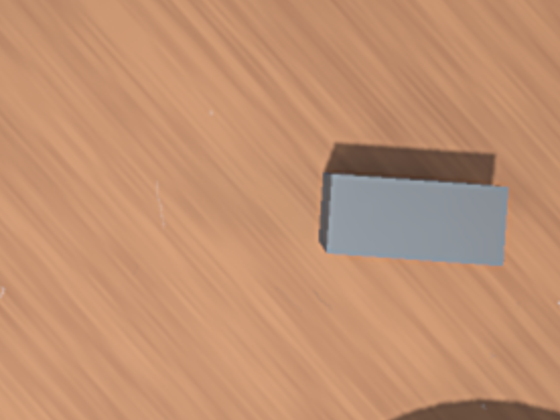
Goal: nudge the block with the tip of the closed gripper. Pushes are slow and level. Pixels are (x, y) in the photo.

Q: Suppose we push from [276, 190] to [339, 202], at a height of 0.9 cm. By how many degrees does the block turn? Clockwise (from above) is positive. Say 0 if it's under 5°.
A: 0
